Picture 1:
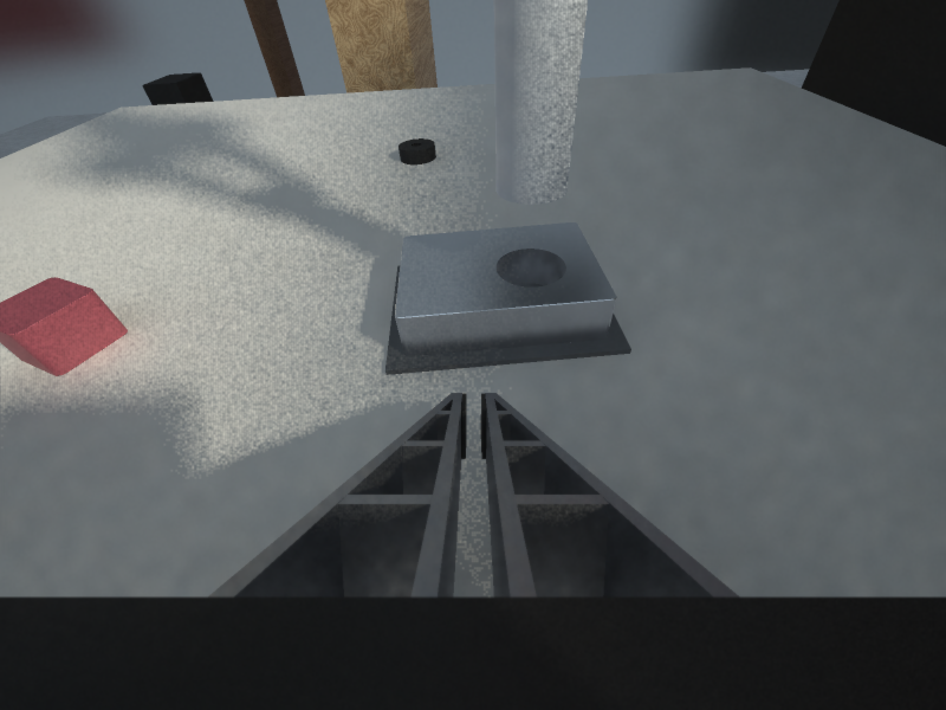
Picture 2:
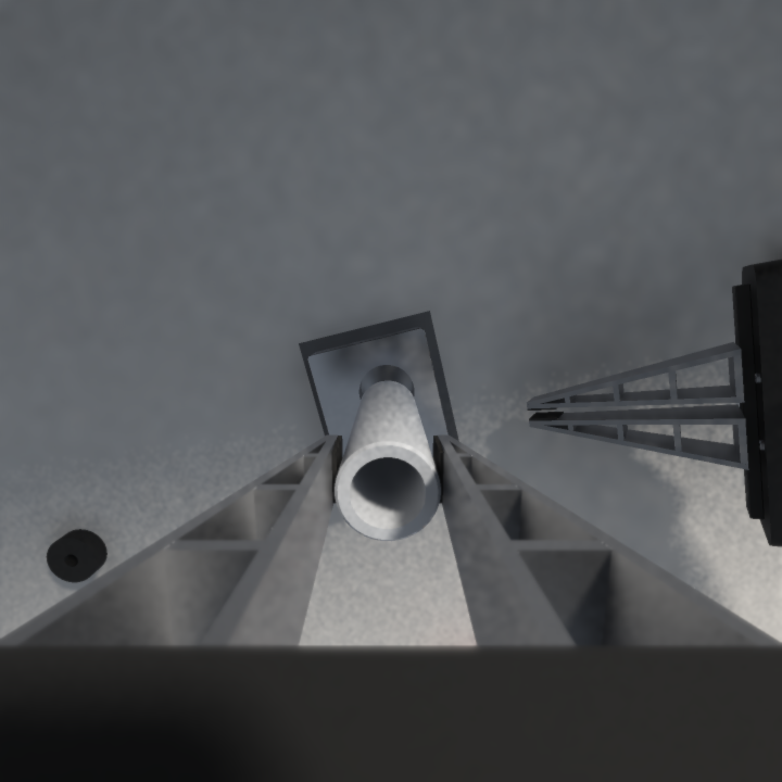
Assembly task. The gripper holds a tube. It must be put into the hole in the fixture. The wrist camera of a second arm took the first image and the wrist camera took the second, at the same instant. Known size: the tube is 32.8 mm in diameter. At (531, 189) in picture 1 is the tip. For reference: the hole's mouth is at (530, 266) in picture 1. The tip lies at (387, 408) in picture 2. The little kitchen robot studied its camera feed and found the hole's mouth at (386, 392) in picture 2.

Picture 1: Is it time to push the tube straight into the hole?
Yes. It's lined up and straight, so guide it straight in.
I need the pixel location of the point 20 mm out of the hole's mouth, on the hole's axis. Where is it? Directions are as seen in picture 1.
(532, 232)
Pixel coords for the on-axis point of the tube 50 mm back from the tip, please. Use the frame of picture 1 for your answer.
(537, 58)
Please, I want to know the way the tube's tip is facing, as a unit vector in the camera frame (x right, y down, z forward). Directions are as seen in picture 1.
[0.05, 0.72, 0.70]
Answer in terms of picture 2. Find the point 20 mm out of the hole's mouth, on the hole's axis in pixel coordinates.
(386, 398)
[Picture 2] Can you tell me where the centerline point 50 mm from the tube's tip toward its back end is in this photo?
(387, 432)
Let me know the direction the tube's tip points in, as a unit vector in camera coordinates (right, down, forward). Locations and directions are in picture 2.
[0.00, -0.18, 0.98]
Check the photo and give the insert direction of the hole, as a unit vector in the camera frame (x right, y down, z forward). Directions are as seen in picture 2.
[0.00, -0.18, 0.98]
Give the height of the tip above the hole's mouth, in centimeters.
4.2 cm
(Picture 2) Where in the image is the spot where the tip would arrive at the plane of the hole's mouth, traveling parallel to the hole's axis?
(387, 394)
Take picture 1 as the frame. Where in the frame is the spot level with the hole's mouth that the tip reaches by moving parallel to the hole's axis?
(527, 267)
